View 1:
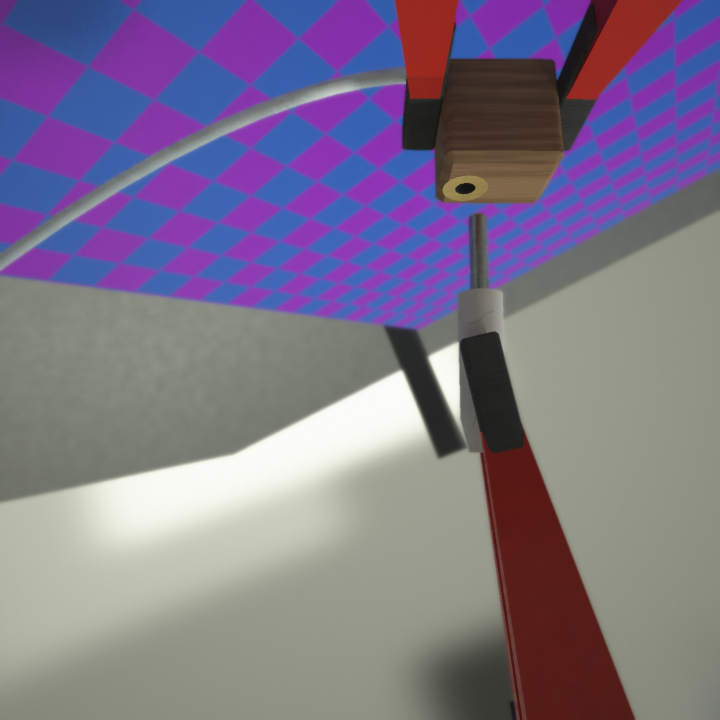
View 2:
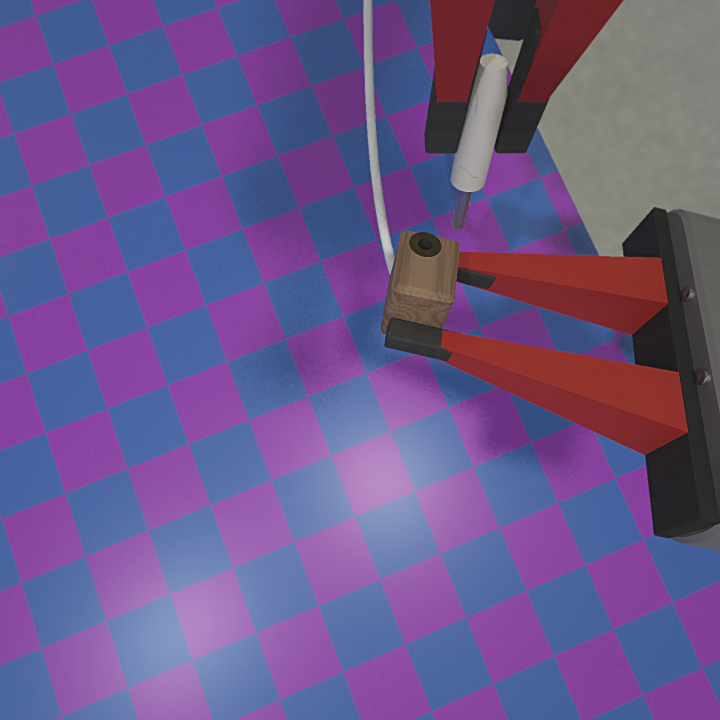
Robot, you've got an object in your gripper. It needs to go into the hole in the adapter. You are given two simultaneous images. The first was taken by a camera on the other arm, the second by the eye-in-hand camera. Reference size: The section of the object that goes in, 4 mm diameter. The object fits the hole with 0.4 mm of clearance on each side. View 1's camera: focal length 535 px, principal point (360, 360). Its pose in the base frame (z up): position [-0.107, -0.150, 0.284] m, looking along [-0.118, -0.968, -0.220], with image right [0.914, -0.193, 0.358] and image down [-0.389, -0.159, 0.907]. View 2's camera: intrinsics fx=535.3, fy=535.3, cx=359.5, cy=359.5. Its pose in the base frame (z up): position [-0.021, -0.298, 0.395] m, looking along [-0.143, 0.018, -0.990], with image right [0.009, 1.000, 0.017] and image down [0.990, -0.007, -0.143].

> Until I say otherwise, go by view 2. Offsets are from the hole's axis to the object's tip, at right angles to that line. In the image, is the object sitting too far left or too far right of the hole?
Right
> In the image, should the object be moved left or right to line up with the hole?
Left
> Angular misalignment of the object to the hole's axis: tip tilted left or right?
Right
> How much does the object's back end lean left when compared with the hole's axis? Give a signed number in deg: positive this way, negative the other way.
6
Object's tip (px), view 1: (477, 215)
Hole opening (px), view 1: (465, 188)
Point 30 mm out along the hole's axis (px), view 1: (469, 305)
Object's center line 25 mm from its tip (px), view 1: (480, 326)
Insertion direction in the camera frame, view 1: [0.02, -0.97, 0.26]
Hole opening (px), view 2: (425, 244)
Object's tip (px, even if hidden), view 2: (457, 226)
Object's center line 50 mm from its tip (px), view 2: (492, 68)
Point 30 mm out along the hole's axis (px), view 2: (448, 171)
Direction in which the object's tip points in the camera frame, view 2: [0.00, 0.50, 0.87]
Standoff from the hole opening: 11.7 mm
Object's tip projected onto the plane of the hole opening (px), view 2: (448, 251)
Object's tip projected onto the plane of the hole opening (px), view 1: (475, 169)
